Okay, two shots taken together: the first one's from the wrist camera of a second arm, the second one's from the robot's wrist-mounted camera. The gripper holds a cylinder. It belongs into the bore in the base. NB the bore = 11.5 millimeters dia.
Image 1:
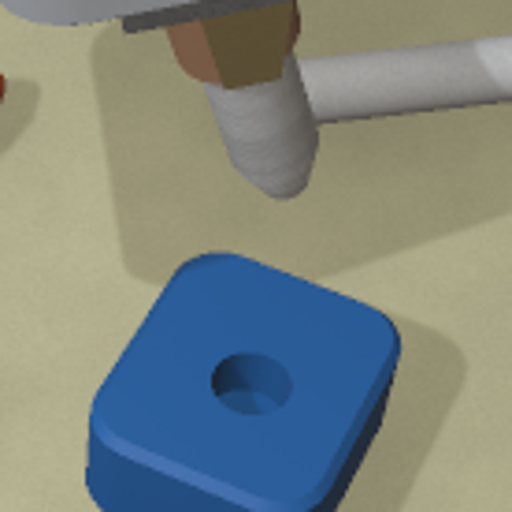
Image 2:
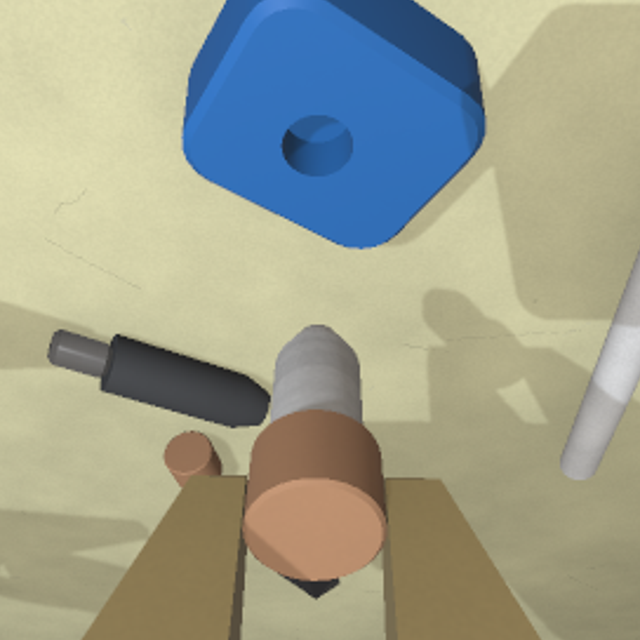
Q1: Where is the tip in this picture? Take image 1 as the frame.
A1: x=286, y=181

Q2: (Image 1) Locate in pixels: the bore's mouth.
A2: x=251, y=383

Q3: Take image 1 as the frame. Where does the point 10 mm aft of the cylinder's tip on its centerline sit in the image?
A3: x=268, y=127

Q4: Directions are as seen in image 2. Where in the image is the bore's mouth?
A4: x=317, y=147

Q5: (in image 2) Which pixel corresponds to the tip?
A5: x=317, y=342

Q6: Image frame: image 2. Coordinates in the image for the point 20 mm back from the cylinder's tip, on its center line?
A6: x=316, y=432

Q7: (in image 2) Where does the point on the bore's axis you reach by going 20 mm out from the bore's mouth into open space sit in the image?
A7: x=317, y=239

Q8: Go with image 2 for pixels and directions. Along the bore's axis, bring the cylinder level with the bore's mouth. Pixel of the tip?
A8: x=317, y=147

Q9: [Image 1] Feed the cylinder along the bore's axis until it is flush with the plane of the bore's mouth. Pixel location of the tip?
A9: x=251, y=383

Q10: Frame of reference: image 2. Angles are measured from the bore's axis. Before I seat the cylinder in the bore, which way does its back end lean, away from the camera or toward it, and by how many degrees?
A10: Toward the camera, by 20 degrees.

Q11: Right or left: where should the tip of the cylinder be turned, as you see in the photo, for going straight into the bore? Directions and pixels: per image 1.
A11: left

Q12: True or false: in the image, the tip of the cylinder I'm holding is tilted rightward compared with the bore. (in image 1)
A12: True
